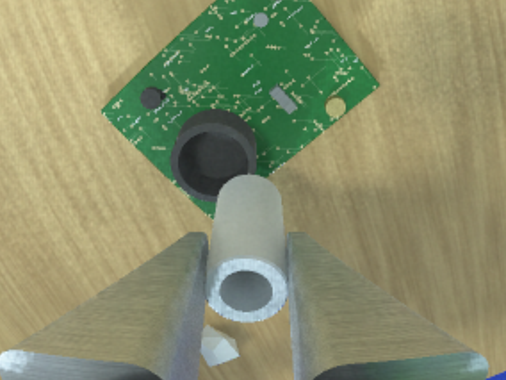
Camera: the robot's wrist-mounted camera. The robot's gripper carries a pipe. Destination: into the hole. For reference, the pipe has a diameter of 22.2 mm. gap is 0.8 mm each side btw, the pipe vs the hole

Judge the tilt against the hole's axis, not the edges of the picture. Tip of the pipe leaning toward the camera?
No
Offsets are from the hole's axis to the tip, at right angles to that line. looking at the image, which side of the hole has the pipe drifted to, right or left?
right
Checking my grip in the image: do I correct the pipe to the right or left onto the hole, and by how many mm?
Left, 13.5 mm
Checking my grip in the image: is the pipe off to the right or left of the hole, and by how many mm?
Right, 13.5 mm
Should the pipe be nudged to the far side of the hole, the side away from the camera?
No
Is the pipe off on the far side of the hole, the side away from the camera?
Yes
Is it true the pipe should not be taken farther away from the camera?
Yes
